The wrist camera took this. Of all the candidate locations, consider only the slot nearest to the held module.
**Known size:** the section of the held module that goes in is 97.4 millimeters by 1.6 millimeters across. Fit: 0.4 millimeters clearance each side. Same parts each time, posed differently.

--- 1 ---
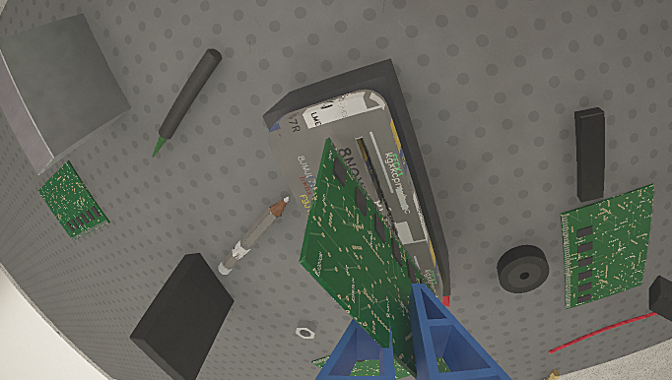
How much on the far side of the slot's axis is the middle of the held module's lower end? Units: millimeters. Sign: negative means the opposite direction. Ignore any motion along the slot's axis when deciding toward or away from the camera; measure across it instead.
-6.1
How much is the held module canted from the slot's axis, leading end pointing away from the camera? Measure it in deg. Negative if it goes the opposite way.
3
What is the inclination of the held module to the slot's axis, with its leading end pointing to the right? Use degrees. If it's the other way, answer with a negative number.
-9
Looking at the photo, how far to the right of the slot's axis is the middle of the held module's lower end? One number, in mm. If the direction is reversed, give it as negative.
-3.0
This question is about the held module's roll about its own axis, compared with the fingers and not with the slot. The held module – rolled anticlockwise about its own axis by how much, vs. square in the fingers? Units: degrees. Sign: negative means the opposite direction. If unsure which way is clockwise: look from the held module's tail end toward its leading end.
31
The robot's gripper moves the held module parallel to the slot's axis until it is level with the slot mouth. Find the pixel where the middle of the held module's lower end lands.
(389, 224)
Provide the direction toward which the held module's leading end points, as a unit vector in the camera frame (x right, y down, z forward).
[0.00, -0.52, 0.86]
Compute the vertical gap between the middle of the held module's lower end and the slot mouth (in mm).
2.3 mm

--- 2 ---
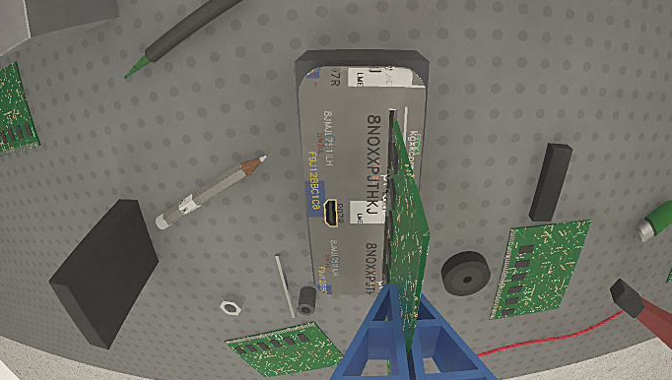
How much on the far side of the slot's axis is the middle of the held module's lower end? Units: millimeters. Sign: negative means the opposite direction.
0.0
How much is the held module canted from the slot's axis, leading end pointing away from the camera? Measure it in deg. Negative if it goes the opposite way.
0
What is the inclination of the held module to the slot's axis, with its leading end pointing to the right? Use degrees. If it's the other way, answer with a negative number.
0
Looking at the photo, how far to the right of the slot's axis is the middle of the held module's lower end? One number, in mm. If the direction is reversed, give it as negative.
0.0
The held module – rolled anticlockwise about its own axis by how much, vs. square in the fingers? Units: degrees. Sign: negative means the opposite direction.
0
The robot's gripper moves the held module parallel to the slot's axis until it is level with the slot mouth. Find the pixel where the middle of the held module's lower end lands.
(388, 213)
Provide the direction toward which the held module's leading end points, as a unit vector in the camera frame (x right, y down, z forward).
[0.00, -0.52, 0.86]
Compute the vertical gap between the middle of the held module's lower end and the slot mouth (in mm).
11.5 mm
